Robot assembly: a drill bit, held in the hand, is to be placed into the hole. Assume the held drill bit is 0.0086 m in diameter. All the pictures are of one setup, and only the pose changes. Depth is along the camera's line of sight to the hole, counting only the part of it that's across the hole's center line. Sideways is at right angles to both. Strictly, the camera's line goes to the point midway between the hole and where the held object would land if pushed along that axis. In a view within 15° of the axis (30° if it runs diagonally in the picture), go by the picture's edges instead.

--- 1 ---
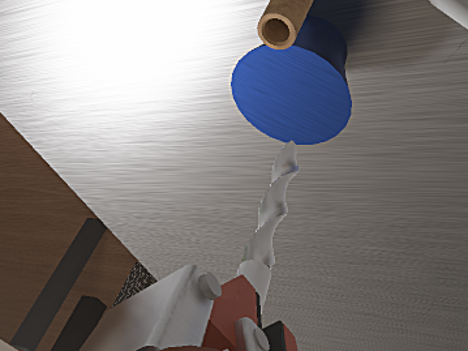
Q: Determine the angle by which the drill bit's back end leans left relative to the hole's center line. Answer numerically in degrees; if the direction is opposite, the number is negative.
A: -1.6
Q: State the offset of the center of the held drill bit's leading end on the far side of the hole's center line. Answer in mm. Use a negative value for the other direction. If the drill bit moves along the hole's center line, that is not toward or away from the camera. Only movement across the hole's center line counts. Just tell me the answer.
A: 16.3
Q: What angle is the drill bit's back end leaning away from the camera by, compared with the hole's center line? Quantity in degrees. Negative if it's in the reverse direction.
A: -16.9
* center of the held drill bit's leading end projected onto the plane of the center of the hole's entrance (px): (314, 91)
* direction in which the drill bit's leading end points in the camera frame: [0.22, -0.66, 0.72]

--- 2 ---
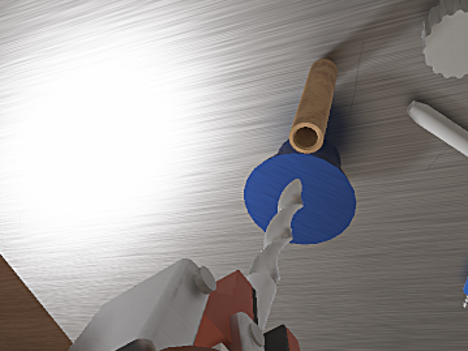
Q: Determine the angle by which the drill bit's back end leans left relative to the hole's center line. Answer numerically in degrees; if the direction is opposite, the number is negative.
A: 2.8
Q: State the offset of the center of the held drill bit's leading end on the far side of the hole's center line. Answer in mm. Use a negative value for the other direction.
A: 3.5
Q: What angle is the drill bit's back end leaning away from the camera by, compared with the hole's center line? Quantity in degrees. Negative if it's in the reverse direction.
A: -9.6
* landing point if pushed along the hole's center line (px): (307, 146)
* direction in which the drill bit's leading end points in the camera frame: [0.25, -0.52, 0.82]

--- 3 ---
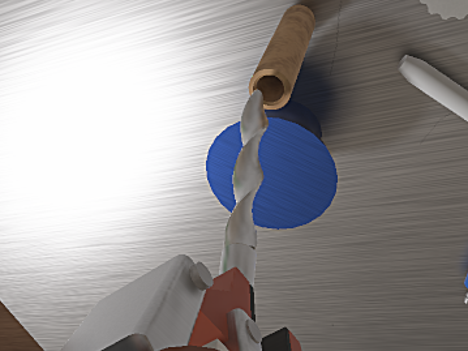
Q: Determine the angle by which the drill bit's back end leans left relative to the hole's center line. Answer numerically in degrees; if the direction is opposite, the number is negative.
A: -11.2
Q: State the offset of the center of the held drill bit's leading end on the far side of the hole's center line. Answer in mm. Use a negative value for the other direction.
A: 3.1
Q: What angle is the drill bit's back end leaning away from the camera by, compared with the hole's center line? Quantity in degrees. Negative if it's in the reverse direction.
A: 9.0
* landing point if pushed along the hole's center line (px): (259, 95)
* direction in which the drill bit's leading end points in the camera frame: [0.09, -0.81, 0.57]

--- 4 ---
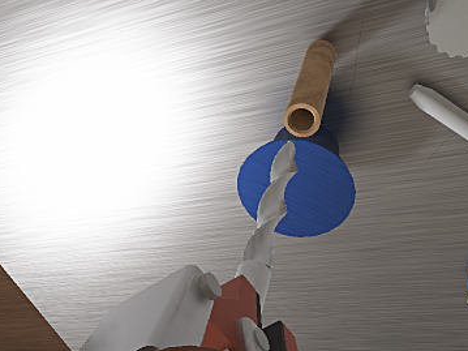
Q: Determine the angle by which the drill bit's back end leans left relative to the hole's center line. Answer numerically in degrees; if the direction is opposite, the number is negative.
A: -0.3
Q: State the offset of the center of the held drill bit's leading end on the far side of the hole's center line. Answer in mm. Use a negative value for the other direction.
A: 1.0
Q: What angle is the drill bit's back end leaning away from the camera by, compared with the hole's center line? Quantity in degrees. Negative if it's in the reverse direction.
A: -0.1
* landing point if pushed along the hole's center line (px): (298, 122)
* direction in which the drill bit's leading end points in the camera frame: [0.22, -0.66, 0.72]
